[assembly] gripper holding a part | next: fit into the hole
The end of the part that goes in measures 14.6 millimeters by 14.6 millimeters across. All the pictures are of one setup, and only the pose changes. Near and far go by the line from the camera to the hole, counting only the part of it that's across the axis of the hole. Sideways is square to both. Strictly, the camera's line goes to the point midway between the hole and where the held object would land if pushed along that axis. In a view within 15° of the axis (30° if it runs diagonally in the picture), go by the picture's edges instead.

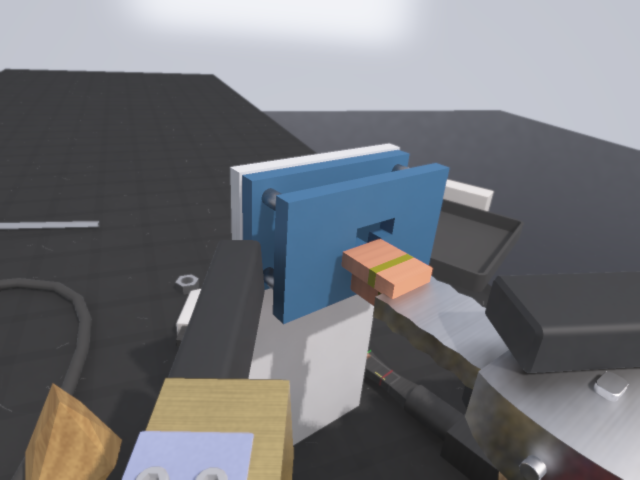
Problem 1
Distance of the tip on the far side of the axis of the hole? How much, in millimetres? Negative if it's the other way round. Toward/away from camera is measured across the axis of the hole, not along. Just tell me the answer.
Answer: -3.4
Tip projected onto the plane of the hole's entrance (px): x=354, y=263

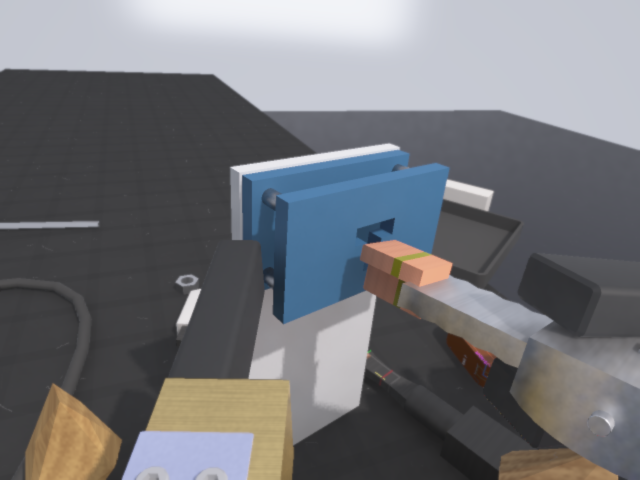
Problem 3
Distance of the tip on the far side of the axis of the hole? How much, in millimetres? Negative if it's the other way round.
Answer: -1.6
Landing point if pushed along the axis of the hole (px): x=362, y=258

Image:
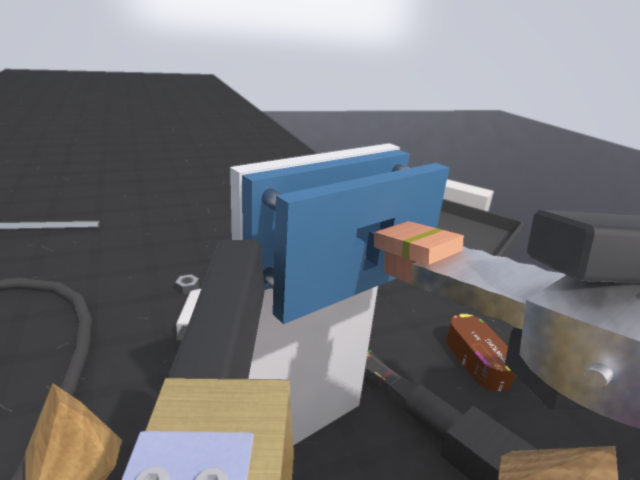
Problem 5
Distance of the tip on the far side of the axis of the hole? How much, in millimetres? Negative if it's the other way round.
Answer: +3.7
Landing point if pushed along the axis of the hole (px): x=382, y=244
